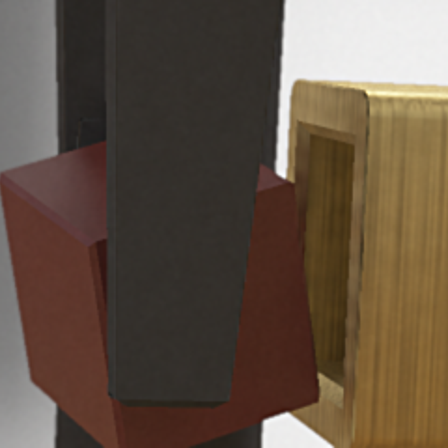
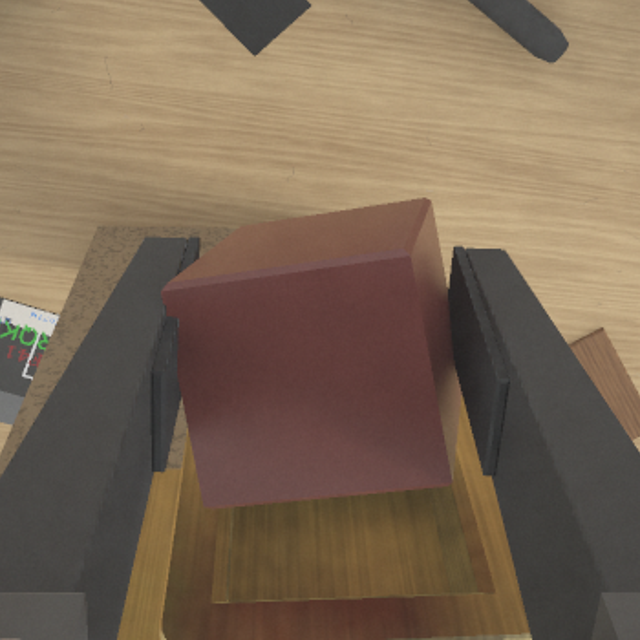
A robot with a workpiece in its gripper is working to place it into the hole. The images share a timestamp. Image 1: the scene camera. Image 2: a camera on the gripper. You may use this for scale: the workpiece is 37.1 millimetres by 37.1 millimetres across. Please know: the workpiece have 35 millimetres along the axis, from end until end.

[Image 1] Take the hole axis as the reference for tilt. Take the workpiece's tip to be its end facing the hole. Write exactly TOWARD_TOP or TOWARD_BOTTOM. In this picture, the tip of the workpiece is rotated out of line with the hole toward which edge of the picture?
TOWARD_TOP
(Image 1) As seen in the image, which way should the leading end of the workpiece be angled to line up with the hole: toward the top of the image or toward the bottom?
bottom
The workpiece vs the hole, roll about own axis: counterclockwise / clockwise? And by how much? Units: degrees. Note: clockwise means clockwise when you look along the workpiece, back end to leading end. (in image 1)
14° clockwise
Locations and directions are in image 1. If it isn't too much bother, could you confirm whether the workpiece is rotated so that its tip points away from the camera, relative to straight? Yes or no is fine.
Yes
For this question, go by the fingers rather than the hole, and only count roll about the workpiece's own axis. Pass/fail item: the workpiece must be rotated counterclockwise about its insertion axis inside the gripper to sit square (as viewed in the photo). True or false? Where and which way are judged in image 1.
True
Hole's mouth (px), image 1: (318, 257)
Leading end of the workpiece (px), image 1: (254, 254)
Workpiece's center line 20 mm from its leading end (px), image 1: (142, 290)
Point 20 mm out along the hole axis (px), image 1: (195, 254)
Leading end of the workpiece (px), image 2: (348, 438)
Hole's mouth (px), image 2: (345, 488)
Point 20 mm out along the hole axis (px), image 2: (353, 389)
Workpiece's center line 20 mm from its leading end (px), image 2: (326, 321)
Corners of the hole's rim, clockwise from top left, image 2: (237, 413), (435, 411), (480, 582), (225, 590)
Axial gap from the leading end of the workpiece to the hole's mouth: 10 mm
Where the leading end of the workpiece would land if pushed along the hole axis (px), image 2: (344, 489)
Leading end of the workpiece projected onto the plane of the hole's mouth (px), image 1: (318, 256)
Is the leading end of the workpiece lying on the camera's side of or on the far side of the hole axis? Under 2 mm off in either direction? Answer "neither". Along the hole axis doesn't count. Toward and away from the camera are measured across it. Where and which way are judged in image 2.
neither
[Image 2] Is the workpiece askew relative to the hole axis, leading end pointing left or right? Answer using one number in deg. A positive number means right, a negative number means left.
15
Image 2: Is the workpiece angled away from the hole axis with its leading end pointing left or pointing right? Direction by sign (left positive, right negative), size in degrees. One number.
-15
